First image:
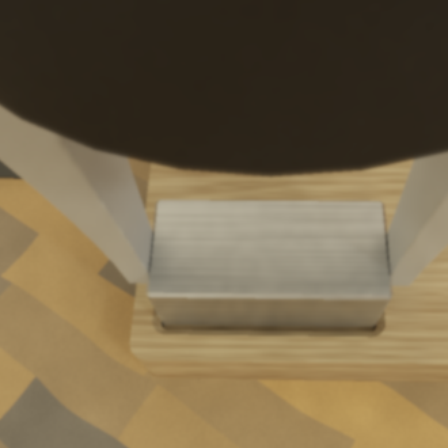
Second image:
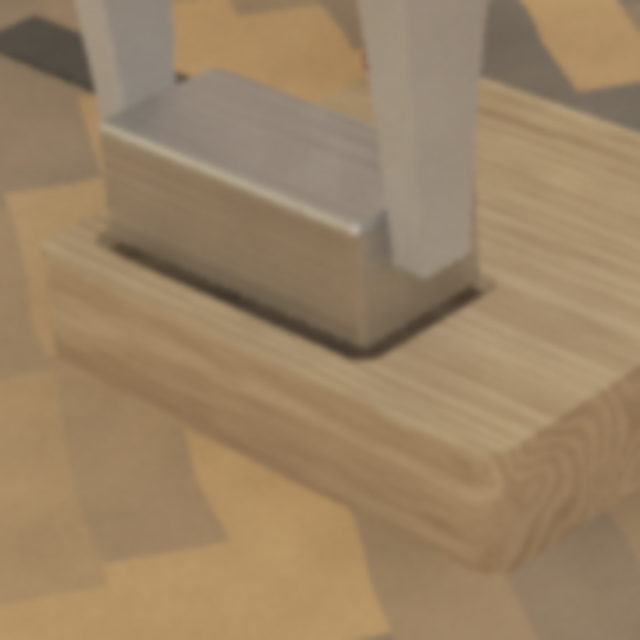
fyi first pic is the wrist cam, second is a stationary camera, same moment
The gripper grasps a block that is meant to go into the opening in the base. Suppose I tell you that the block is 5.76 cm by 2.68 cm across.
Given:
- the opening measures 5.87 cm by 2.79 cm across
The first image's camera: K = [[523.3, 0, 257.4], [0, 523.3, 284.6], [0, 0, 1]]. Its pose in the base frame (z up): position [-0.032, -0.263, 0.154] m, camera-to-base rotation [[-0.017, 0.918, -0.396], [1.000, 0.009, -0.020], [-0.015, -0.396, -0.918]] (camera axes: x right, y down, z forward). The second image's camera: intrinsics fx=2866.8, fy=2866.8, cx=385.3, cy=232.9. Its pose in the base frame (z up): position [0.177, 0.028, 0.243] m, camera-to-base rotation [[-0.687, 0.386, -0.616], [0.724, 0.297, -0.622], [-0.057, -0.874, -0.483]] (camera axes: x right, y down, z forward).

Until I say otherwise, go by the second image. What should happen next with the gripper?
It's lined up and straight, so slide it straight in.
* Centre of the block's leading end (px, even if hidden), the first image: (268, 280)
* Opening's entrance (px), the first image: (268, 281)
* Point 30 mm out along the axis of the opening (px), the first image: (269, 227)
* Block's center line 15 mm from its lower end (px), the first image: (269, 256)
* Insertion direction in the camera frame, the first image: [0.01, 0.40, 0.92]
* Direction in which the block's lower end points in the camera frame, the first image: [0.01, 0.40, 0.92]
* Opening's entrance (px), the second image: (291, 260)
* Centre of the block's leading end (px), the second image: (291, 259)
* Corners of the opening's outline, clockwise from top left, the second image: (102, 239), (227, 175), (489, 282), (364, 357)
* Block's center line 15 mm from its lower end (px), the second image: (284, 176)
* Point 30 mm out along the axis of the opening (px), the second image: (277, 90)
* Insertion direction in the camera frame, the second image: [0.06, 0.87, 0.48]
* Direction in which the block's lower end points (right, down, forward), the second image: [0.06, 0.87, 0.48]
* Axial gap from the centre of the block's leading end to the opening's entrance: 0.2 mm
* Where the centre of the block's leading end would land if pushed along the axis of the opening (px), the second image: (291, 260)
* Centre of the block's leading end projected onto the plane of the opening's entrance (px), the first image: (268, 281)
